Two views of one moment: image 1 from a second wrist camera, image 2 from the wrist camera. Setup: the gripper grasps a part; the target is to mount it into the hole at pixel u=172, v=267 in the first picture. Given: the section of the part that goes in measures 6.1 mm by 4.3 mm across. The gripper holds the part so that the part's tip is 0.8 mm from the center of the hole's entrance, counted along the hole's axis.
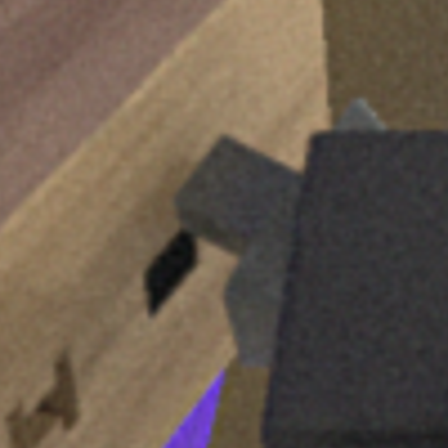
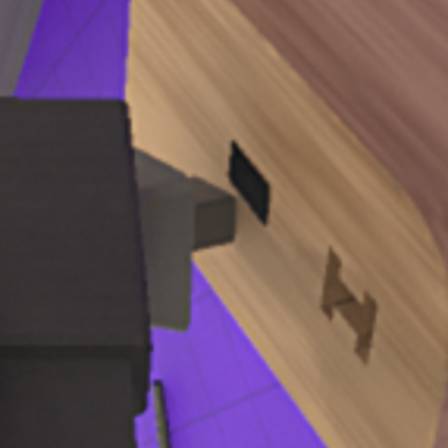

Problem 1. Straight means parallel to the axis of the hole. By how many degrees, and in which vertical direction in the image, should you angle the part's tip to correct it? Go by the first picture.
10.2° down
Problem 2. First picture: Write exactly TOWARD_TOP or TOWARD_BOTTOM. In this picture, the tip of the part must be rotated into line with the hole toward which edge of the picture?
TOWARD_BOTTOM
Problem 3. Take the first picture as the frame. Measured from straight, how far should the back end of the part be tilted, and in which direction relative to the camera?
4.8°, toward the camera
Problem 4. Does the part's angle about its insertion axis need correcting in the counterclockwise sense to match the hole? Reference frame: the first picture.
No.
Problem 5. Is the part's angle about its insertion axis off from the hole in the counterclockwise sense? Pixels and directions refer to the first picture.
Yes.
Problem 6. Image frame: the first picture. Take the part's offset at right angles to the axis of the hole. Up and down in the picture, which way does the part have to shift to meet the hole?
Down
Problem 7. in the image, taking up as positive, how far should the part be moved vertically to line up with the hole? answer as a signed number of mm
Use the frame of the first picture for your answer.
-6.1 mm
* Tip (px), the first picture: (201, 179)
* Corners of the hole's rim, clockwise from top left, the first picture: (193, 213), (199, 262), (149, 321), (143, 272)
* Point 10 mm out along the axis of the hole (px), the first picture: (301, 307)
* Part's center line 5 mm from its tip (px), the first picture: (262, 211)
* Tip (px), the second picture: (215, 208)
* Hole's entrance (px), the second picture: (248, 183)
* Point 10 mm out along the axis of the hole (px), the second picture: (139, 215)
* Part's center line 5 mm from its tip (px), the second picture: (166, 218)
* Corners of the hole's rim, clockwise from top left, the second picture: (231, 138), (271, 186), (266, 228), (227, 179)
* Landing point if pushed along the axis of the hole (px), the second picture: (223, 206)
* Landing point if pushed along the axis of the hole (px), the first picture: (191, 176)
